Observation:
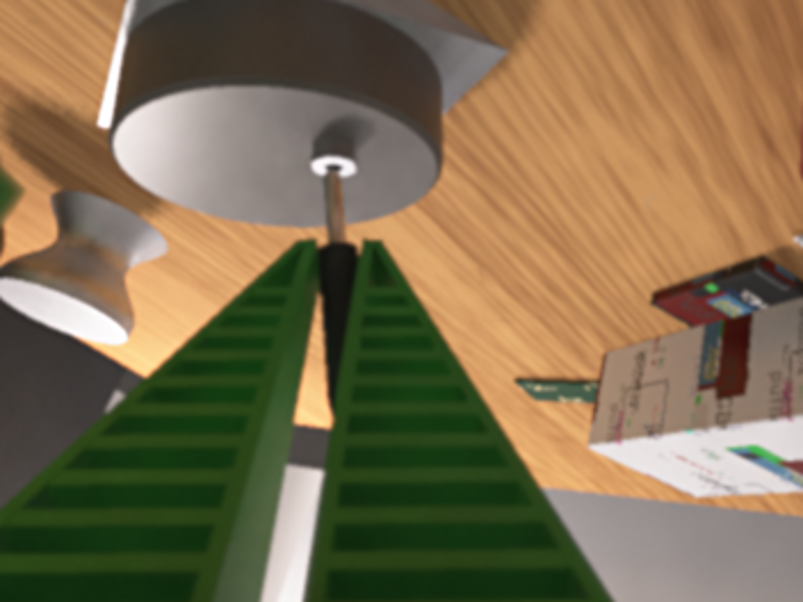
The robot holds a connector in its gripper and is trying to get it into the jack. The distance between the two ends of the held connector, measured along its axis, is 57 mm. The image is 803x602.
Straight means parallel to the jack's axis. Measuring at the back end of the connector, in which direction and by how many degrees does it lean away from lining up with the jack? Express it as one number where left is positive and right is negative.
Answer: -6°
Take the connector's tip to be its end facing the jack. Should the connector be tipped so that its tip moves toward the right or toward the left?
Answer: Its tip should move toward the right.
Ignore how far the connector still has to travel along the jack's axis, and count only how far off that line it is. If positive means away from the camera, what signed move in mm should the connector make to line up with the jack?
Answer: +6.9 mm
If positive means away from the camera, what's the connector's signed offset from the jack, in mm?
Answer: -6.9 mm
